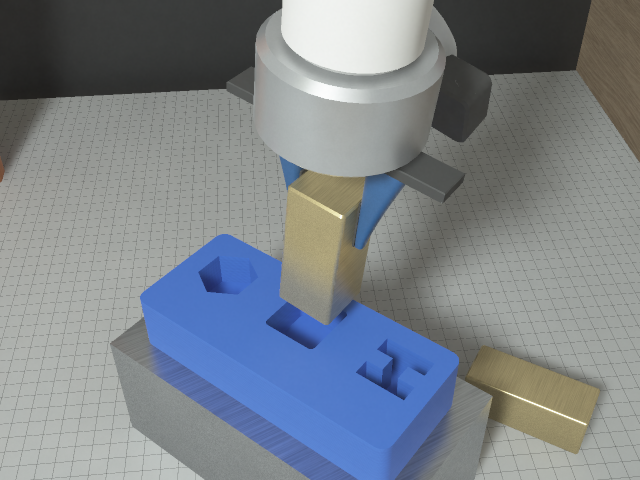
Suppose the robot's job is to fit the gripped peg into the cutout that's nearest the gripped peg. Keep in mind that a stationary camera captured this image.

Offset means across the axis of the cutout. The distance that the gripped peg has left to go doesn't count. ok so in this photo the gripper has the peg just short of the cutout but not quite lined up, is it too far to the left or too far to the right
too far to the right

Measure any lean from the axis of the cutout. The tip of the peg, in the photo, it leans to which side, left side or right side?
left

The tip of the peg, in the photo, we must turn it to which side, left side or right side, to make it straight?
right

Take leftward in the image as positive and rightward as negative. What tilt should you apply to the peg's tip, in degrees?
-5°

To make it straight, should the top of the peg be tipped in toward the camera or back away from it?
It should be tipped 5 degrees back away from the camera.

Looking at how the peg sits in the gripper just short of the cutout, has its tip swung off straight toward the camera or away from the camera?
Its tip has swung 5° away from the camera.

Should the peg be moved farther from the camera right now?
No

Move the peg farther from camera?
No

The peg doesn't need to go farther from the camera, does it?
No, it doesn't.
